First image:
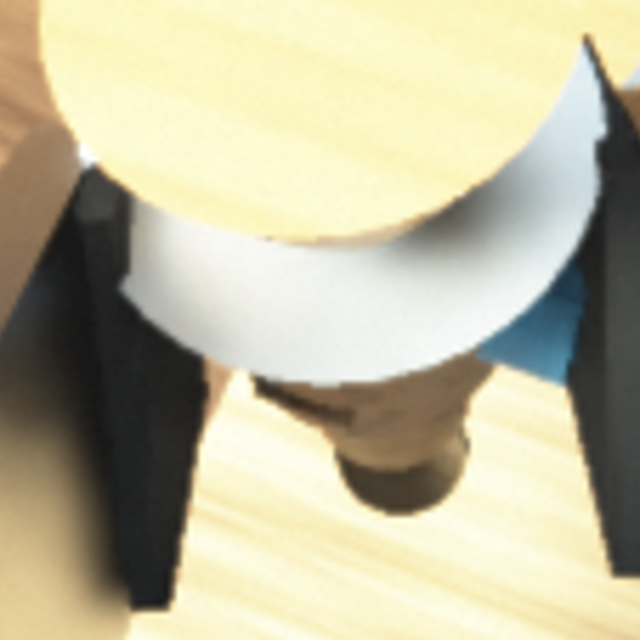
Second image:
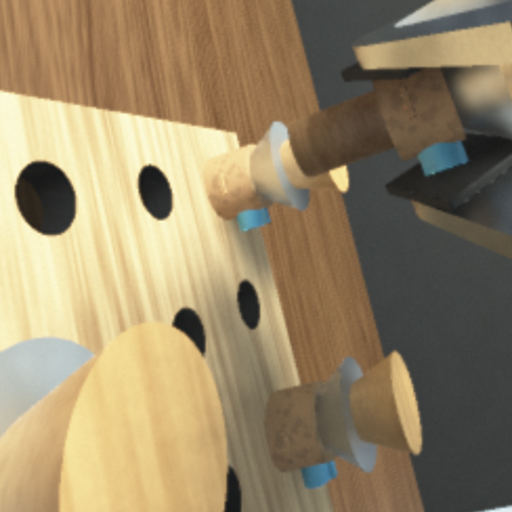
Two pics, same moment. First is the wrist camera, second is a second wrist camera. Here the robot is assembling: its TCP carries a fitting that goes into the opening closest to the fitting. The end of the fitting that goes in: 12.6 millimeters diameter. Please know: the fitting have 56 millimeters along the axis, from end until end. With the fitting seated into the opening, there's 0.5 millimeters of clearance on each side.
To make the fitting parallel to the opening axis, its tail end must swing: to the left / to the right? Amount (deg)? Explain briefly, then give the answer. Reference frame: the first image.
Leading end at (391, 387)
50 mm back along its center line: (325, 51)
If it were straight, that would be at (355, 63)
The difference has a component of 30.5 px to the left
At about 21.64 px/mm, that's 30.5 / 21.64 = 1.4 mm
Its tail end leans asin(1.4 / 50) = 2° that way, so its leading end points to the right
=> 2 deg right
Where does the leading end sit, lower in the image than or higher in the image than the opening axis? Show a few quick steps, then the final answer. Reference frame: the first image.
Leading end at (391, 387), opening at (401, 446)
Gap along the axis ≈ 37.9 mm
Pushed straight in, it lands at (403, 502)
Its miss has a component of 55.9 px toward the bottom of the picture
Scale that way ≈ 10.31 px/mm
Offset = 55.9 / 10.31 = 5.4 mm
=> Lower
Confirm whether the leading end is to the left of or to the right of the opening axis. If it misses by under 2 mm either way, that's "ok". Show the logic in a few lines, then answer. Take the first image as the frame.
Leading end at (391, 387), opening at (401, 446)
Gap along the axis ≈ 37.9 mm
Pushed straight in, it lands at (403, 502)
Its miss has a component of 2.5 px to the right
Scale that way ≈ 10.1 px/mm
Offset = 2.5 / 10.1 = 0.2 mm
=> ok
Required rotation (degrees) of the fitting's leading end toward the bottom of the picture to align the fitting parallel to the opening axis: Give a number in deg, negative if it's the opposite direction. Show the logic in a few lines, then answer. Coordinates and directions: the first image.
Leading end at (391, 387)
50 mm back along its center line: (325, 51)
If it were straight, that would be at (355, 63)
The difference has a component of 12.5 px toward the top of the picture
At about 18.67 px/mm, that's 12.5 / 18.67 = 0.7 mm
Its tail end leans asin(0.7 / 50) = 1° that way, so its leading end points toward the bottom of the picture
=> -1
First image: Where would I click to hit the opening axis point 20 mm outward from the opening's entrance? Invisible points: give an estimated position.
(395, 387)
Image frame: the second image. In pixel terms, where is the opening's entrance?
(156, 191)
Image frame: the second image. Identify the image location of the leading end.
(300, 150)
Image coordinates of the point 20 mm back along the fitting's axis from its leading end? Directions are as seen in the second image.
(388, 117)
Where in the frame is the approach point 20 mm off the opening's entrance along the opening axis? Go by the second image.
(232, 166)
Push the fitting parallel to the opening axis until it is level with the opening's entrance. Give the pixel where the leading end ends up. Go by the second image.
(145, 202)
